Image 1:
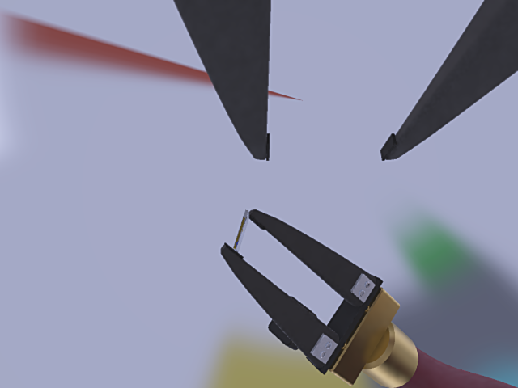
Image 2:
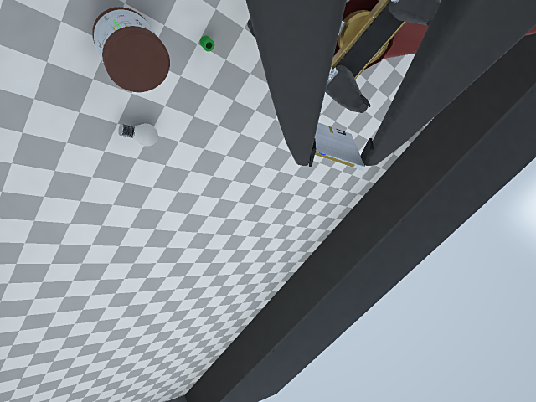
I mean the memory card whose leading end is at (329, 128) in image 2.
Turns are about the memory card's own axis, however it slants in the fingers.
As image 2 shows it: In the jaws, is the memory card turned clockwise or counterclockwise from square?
clockwise
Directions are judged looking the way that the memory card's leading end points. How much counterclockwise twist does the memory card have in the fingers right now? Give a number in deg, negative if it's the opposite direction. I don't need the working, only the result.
-20
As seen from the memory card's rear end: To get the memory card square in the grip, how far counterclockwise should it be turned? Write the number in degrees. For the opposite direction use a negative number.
20
